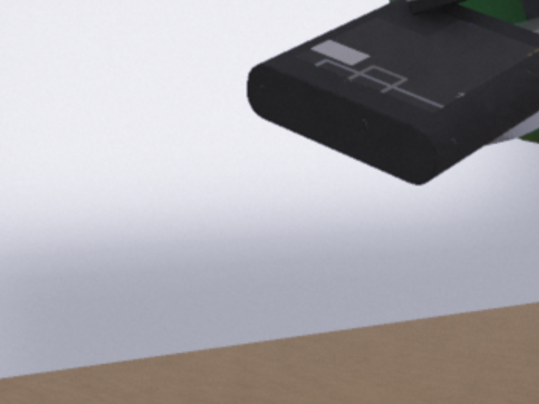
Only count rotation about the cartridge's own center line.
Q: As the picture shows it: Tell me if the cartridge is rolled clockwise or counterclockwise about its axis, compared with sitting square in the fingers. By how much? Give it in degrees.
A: 30° clockwise
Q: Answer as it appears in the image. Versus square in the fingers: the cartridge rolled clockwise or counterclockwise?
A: clockwise
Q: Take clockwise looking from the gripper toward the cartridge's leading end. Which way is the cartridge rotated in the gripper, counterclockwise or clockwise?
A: counterclockwise
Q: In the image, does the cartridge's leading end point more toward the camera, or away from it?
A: toward
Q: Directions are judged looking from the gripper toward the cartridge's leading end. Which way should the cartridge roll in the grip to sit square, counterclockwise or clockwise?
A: clockwise
